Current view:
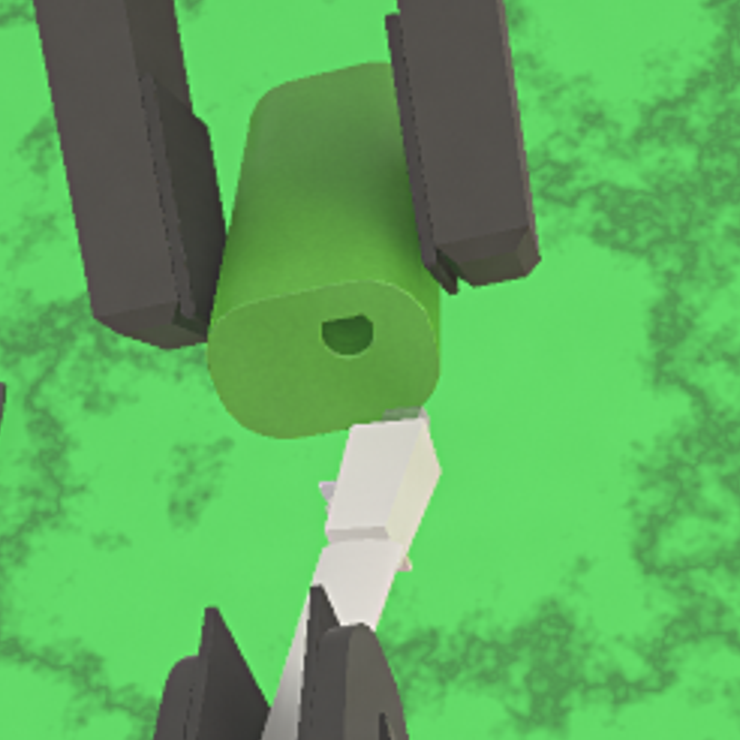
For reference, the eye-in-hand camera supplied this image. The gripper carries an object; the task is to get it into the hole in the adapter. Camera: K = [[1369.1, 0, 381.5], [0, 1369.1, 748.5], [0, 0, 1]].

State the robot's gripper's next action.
Swing the object's back end 11° to the right and 2° toward the viewer, pivoting on its tip. Turn it 2° clockwise, as seen from its back end. Shift the object 7 mm to the left and 8 mm toward the viewer. Then slide it straight in.
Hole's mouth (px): (347, 334)
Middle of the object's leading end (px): (407, 418)
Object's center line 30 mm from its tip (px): (342, 607)
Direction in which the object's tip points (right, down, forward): [0.22, -0.76, 0.61]
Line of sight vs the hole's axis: 33°
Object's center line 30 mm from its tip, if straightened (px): (402, 606)
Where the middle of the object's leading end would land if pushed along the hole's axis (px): (407, 403)
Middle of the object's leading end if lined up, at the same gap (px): (346, 348)
